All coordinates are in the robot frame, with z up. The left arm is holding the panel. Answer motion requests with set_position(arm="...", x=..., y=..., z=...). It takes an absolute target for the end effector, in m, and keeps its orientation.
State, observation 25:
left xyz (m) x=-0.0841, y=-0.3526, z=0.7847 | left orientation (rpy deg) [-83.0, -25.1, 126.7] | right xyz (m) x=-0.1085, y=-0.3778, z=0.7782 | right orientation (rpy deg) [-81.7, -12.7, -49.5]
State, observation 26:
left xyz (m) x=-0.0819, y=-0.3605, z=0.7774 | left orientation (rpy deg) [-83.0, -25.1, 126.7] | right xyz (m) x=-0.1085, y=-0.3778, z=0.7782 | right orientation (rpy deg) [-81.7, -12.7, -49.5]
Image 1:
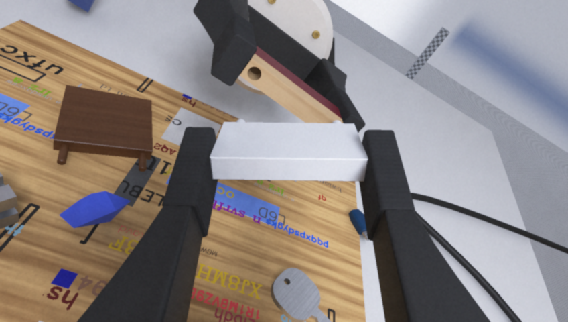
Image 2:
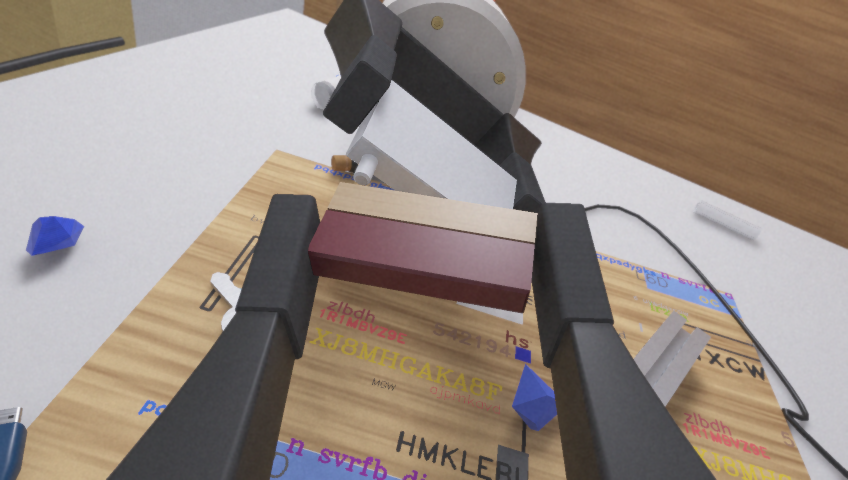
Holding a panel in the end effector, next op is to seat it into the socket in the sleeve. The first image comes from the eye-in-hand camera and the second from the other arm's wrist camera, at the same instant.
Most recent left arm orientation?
[-83.0, -25.1, 126.7]
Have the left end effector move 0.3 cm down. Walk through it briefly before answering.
Now at x=-0.0819, y=-0.3605, z=0.7774
Move by x=0.0000, y=0.0000, z=-0.0030
x: -0.0819 + 0.0000 = -0.0819
y: -0.3605 + 0.0000 = -0.3605
z: 0.7774 - 0.0030 = 0.7744
So: set_position(arm="left", x=-0.0819, y=-0.3605, z=0.7744)
